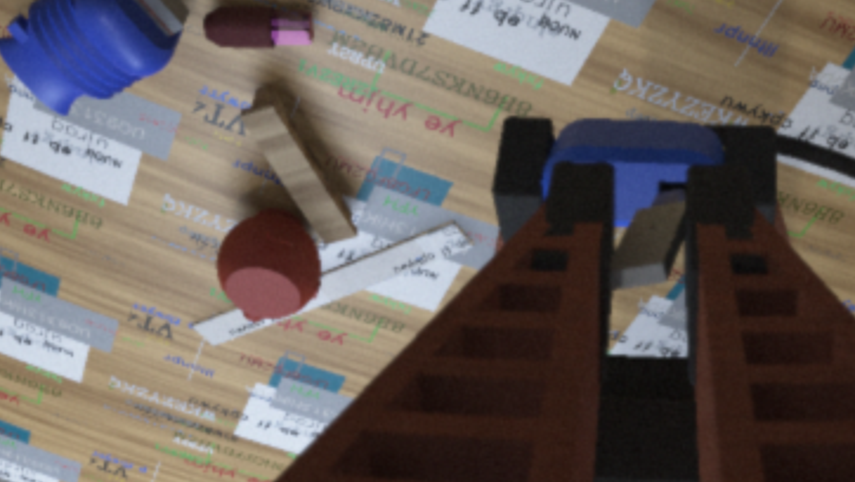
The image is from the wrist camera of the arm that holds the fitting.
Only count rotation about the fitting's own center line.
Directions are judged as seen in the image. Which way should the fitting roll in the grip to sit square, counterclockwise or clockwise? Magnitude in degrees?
Clockwise, 15 degrees
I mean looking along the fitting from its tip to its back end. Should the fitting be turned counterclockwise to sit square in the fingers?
Yes
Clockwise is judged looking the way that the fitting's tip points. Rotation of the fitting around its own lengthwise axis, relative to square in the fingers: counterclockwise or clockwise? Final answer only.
Counterclockwise
